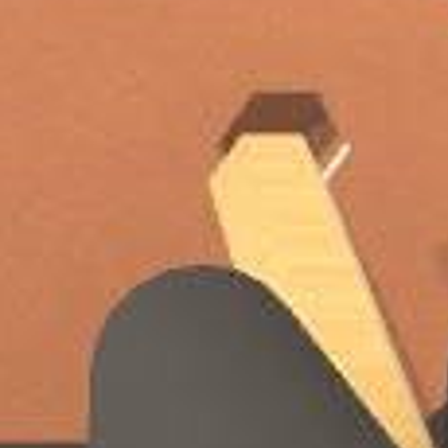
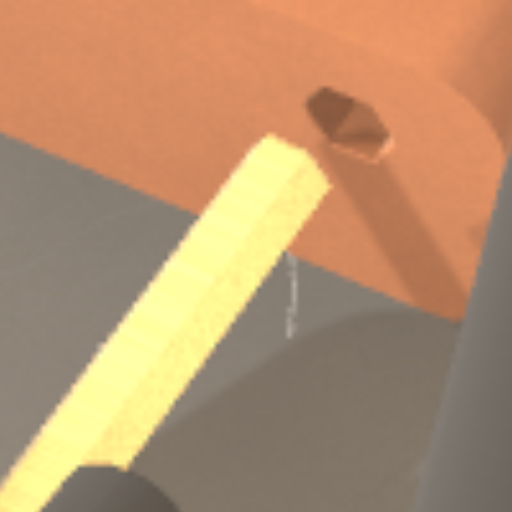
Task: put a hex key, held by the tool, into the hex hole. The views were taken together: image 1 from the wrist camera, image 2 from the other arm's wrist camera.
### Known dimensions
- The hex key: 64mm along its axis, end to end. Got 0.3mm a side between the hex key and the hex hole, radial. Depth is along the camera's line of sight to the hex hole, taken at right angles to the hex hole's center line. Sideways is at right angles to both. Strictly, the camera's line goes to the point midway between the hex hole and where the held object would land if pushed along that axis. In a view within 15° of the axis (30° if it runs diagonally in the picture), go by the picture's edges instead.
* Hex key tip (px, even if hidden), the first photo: (266, 179)
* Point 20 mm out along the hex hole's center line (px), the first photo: (347, 265)
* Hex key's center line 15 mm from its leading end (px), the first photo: (303, 282)
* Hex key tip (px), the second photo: (293, 164)
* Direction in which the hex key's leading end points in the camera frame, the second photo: [0.45, -0.72, 0.52]
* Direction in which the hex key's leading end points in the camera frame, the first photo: [0.04, -0.47, 0.88]
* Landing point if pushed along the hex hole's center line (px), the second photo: (326, 117)
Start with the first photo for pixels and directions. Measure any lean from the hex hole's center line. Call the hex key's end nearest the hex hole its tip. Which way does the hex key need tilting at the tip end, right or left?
Left
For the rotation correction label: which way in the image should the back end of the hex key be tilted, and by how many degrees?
Right, 3°
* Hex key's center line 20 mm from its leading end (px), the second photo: (158, 347)
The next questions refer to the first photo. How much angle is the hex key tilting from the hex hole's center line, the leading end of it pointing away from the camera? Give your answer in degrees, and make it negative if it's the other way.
-1
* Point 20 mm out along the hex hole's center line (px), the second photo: (223, 302)
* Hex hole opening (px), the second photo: (348, 125)
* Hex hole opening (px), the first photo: (282, 146)
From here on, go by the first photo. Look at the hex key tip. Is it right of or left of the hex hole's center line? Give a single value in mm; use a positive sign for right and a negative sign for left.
-1.9
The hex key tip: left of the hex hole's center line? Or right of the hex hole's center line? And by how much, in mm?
1.9 mm left
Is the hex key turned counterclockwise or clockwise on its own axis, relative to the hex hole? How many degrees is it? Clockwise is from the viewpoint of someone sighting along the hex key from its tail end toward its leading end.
0°
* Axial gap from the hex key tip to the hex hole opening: 5.4 mm
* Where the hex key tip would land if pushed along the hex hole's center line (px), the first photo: (251, 149)
